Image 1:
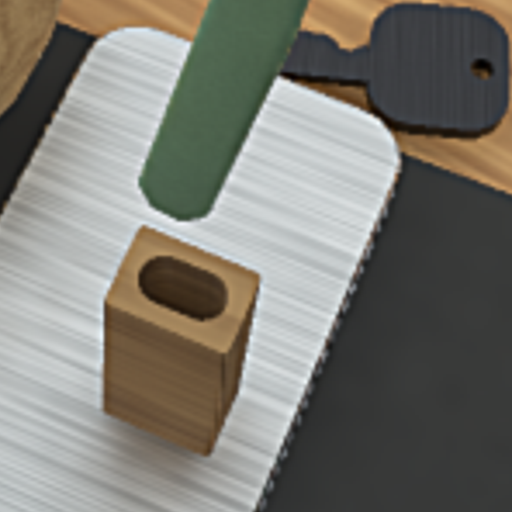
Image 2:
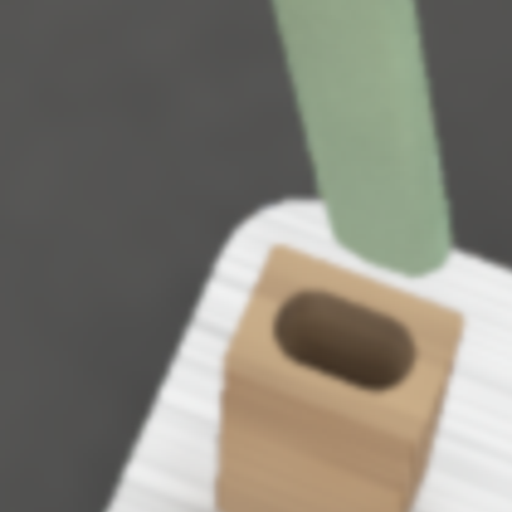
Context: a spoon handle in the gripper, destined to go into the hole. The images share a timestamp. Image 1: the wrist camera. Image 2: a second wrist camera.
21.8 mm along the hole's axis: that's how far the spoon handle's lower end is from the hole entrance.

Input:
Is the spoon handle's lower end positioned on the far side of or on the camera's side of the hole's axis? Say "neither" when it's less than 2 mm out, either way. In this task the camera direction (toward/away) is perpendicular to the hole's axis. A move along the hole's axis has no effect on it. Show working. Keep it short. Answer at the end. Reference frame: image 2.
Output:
Image 2: bottom at (394, 256), hole at (344, 340)
Image 1: bottom at (169, 206), hole at (183, 287)
Let g be the gap along the axis, d the offset away from image 2's camera, and s the offset to the right in image 2
s ≈ 2.8 mm
In image 2 it looks 7.0 mm out along the axis: 0.35 g + 0.94 d - 0.01 s = 7.0
In image 1 it looks 9.6 mm out along the axis: 0.4 g - 0.91 d + 0.09 s = 9.6
Solving: g = 21.9 mm, d = -0.7 mm
Answer: neither
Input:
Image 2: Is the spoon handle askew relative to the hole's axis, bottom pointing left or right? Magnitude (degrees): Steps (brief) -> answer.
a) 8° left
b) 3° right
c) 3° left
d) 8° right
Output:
Bottom at (394, 256)
30 mm back along its center line: (361, 91)
If it were straight, that would be at (425, 94)
The difference has a component of 64.1 px left
At about 14.67 px/mm, that's 64.1 / 14.67 = 4.4 mm
Its top leans asin(4.4 / 30) = 8° that way, so its bottom points right
Answer: d
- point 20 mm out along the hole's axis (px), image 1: (190, 221)
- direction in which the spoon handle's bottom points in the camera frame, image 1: [-0.18, 0.51, 0.84]
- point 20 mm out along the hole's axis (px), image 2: (358, 251)
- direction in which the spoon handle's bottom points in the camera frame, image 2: [0.18, 0.44, 0.88]
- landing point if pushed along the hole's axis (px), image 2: (376, 353)
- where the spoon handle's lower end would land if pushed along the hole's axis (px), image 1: (163, 279)
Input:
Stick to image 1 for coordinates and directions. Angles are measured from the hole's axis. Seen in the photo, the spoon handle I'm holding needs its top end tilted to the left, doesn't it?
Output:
Yes
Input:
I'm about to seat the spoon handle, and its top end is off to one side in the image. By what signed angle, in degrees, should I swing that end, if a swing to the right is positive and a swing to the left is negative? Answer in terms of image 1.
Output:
-8°
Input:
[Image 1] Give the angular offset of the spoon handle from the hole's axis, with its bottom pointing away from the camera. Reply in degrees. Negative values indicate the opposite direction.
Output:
0
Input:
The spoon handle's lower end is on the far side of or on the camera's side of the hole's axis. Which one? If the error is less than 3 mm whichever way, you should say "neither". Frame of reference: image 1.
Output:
neither
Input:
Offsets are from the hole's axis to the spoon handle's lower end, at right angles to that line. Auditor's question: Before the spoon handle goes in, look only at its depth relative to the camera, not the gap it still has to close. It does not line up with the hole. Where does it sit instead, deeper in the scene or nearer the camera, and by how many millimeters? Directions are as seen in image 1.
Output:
Deeper in the scene, 0.9 mm
